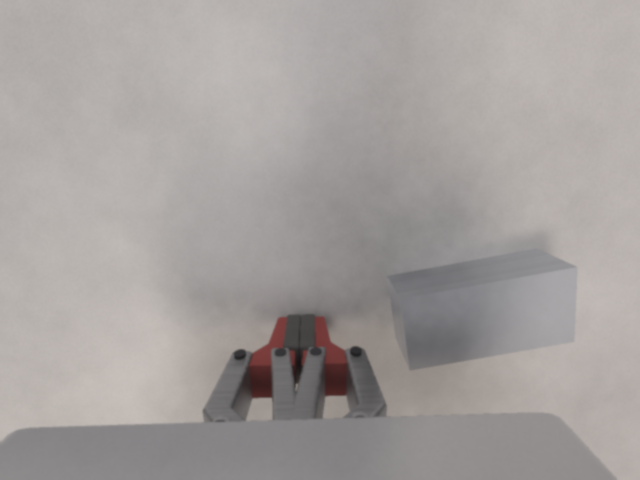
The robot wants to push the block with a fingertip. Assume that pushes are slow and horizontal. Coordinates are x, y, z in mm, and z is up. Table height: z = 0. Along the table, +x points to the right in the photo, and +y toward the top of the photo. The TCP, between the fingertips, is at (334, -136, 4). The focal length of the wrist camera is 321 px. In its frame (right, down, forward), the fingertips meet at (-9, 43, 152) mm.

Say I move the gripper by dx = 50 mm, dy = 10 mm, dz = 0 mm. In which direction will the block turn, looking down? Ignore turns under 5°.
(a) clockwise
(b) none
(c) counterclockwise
b

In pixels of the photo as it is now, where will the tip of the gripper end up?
(408, 309)

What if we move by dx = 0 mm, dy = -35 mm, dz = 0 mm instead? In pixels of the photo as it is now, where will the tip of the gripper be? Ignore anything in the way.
(302, 390)

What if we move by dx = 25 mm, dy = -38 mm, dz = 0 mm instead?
(351, 395)
